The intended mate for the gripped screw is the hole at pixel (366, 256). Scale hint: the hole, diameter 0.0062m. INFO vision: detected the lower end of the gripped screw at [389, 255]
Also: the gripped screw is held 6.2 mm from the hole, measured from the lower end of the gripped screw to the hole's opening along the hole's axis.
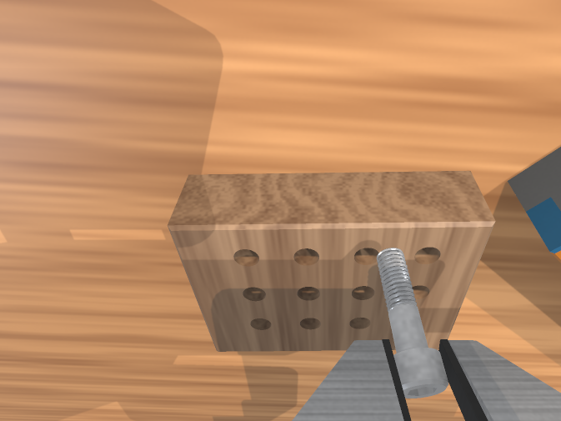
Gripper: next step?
Tilt the gripped screw's rear end 3 degrees left and 8 degrees toward the camera, pivoting on its tip. Move the gripped screw 5.2 mm left and 6.4 mm away from the camera. Then guide it straight in.
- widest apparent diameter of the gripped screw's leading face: 27 px
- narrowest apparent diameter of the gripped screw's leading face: 14 px
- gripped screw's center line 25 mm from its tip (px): [417, 372]
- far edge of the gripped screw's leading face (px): [390, 262]
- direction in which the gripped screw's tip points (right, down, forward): [-0.08, -0.77, 0.63]
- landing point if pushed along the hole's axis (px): [386, 235]
